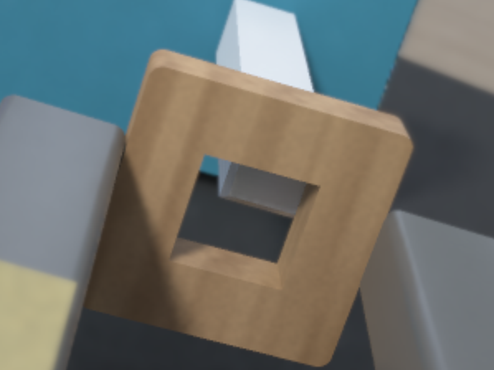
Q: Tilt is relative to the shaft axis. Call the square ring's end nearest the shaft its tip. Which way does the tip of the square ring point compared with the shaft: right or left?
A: Left

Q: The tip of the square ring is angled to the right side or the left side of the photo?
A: It is angled to the left side.

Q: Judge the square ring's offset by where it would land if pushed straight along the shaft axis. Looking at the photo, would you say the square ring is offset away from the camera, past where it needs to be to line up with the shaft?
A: Yes

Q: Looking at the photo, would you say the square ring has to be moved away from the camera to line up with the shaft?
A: No

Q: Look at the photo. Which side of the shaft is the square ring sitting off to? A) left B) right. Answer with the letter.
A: A

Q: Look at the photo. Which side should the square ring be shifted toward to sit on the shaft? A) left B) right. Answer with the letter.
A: B

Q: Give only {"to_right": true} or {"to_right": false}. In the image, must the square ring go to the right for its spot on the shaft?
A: {"to_right": true}
